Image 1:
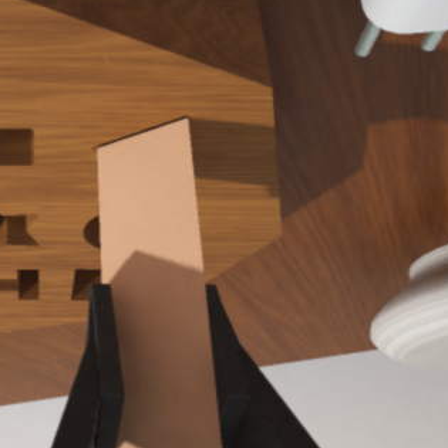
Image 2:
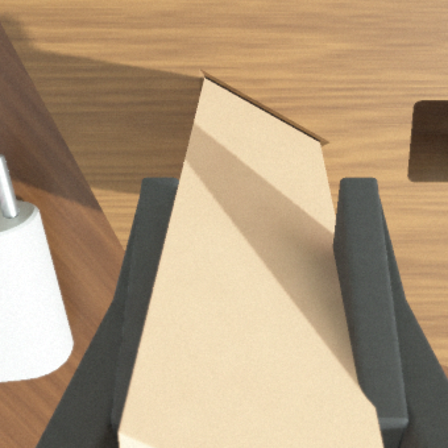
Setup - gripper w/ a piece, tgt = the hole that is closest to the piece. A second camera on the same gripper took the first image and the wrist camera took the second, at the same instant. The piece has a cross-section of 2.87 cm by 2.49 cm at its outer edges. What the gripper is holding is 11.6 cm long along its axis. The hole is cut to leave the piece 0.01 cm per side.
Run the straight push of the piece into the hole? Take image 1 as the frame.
Yes. It's lined up and straight, so slide it straight in.
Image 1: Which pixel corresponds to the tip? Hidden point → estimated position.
[150, 148]
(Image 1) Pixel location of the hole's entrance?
[150, 148]
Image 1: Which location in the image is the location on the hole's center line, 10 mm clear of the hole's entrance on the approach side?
[152, 175]
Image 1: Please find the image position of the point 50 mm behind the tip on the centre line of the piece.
[161, 295]
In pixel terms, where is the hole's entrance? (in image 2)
[244, 142]
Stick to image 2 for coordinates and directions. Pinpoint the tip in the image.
[244, 142]
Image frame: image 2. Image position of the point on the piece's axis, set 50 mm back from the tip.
[239, 242]
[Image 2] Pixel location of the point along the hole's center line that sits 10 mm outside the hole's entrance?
[243, 157]
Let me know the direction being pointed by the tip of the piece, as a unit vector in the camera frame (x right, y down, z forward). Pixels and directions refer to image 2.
[0.00, -0.44, 0.90]
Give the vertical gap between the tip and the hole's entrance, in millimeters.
0.1 mm
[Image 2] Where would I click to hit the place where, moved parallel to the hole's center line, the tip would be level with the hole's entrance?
[244, 142]
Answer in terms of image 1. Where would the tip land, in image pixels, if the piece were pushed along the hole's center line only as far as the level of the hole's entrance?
[150, 148]
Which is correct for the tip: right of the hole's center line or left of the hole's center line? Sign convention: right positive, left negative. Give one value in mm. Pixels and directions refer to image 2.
0.0
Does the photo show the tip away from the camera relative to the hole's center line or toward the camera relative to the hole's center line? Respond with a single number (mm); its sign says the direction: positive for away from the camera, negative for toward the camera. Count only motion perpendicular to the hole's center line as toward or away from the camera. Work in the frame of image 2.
0.1
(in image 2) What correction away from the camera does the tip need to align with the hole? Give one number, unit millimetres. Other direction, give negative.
-0.1
